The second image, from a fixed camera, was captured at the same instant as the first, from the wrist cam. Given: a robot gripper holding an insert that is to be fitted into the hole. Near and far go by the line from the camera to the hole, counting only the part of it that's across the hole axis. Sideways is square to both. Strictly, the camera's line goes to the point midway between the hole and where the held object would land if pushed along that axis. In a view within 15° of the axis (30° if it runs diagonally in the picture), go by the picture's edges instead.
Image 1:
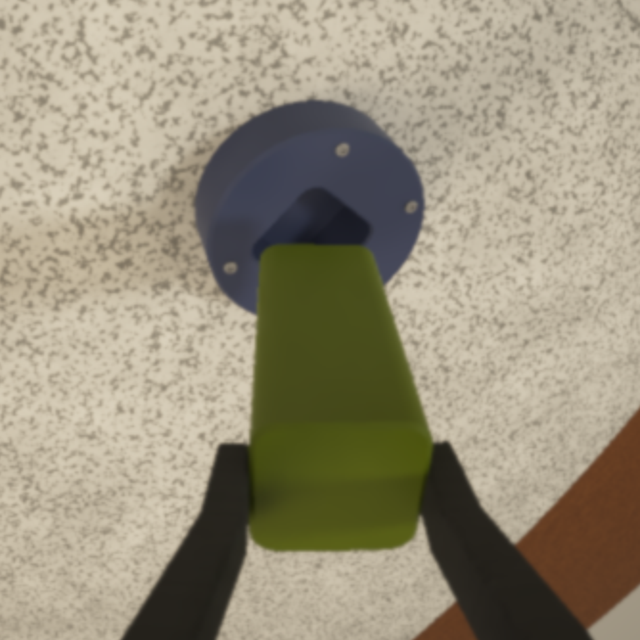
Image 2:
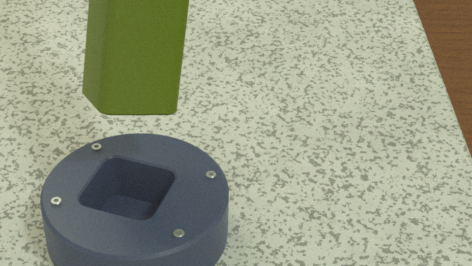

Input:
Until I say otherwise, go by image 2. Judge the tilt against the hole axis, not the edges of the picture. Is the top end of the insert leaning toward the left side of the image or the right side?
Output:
Right side

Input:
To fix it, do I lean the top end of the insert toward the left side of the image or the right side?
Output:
Left side

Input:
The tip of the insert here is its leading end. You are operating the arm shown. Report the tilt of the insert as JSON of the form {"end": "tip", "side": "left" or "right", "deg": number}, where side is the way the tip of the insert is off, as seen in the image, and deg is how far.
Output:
{"end": "tip", "side": "left", "deg": 9}

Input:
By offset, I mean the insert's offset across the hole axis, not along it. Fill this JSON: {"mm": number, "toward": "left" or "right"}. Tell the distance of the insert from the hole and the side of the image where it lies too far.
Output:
{"mm": 3.0, "toward": "right"}

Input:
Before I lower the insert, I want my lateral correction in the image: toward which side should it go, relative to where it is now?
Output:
The left.

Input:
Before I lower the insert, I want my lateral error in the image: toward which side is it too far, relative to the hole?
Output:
The right.

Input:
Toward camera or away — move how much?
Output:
14.1 mm toward the camera.

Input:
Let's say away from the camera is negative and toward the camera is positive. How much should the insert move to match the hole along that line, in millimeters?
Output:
+14.1 mm

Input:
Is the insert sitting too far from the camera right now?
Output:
Yes

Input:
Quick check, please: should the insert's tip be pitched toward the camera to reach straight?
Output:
No

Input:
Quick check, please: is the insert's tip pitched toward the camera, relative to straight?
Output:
Yes

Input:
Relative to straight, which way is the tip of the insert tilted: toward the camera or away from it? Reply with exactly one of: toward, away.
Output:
toward
